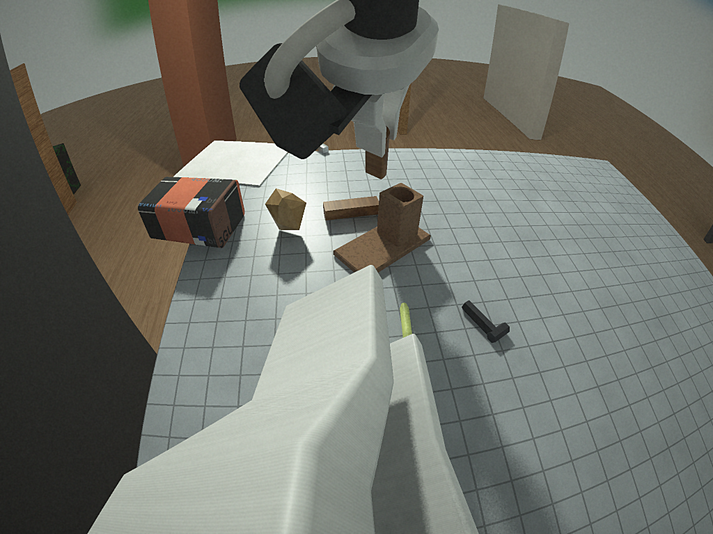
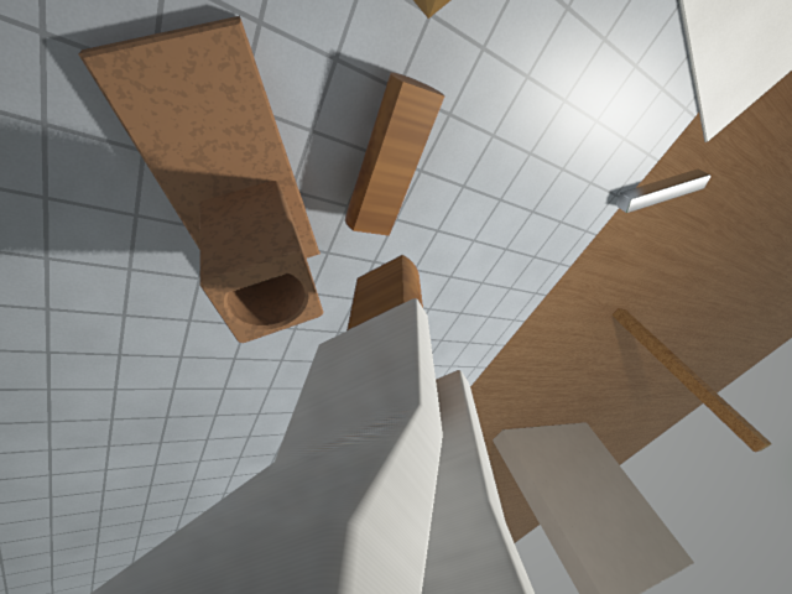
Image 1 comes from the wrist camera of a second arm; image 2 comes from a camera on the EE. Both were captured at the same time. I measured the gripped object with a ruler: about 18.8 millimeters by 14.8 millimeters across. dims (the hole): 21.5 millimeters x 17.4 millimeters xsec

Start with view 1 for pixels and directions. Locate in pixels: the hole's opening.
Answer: (401, 194)

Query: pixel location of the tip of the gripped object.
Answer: (376, 171)

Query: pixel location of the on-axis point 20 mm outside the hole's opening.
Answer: (403, 173)

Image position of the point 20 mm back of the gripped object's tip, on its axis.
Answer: (376, 157)

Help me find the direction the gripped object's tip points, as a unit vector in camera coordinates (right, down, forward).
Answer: [0.03, 0.34, 0.94]

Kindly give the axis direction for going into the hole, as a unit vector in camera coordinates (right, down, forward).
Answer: [-0.01, 0.70, 0.71]

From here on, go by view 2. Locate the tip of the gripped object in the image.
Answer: (388, 280)

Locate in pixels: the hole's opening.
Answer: (267, 301)

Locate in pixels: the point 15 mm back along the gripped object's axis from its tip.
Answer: (387, 305)

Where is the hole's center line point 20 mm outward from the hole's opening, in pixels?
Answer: (277, 353)

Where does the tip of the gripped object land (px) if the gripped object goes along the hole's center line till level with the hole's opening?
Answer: (383, 271)

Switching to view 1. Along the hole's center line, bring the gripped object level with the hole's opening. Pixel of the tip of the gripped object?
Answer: (375, 176)

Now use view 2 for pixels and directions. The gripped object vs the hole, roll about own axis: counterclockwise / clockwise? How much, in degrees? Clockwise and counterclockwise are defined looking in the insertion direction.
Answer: counterclockwise, 19°

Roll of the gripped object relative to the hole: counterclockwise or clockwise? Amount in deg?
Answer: counterclockwise, 19°

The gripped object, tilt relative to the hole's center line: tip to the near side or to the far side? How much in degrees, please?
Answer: far side, 19°

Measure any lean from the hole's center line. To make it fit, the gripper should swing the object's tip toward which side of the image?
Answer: Left

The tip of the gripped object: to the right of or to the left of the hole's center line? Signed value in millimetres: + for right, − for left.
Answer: +34.9

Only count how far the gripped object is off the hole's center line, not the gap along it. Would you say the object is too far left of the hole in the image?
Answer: No
